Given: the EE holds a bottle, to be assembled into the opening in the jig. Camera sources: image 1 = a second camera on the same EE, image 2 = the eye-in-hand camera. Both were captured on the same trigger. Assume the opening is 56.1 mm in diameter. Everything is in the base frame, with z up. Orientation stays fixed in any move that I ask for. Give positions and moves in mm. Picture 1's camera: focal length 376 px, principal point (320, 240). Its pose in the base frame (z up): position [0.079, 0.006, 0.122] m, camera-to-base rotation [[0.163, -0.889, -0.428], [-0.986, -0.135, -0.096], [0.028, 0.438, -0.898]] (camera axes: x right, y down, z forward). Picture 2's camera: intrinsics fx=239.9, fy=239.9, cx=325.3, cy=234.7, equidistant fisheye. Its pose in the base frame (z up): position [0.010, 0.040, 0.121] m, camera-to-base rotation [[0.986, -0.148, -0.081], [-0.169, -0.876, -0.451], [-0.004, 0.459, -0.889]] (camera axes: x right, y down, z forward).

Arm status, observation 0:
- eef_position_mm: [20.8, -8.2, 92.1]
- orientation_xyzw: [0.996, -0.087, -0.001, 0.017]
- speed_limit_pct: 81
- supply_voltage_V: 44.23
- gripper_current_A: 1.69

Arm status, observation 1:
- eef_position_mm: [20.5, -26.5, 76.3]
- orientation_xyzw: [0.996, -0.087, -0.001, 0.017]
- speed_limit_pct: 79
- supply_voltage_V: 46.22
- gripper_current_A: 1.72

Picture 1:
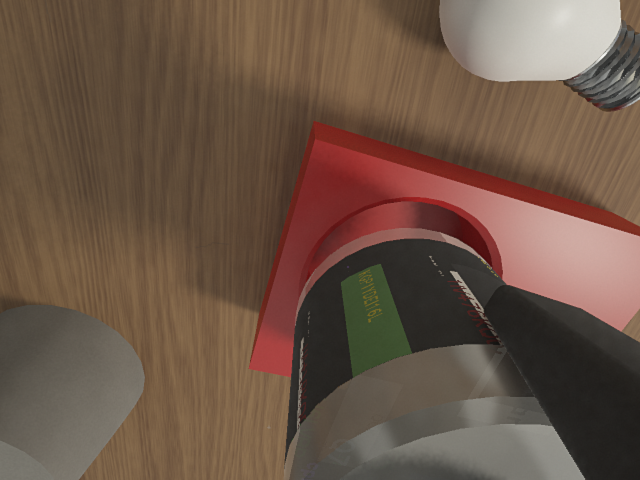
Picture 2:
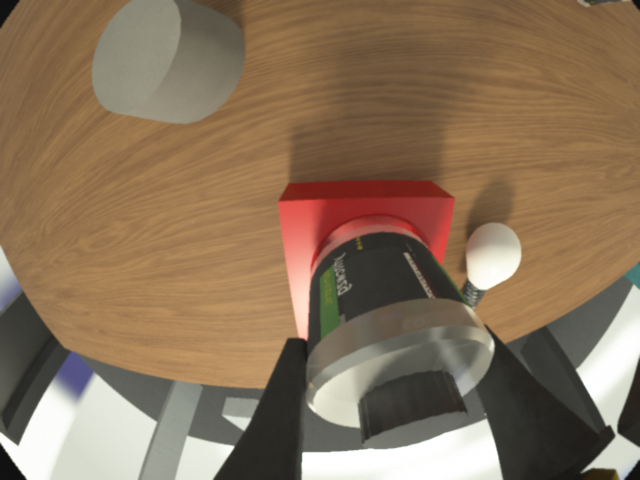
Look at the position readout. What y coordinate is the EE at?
-26.5
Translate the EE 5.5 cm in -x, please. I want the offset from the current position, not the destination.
[-55.0, 0.0, 0.0]
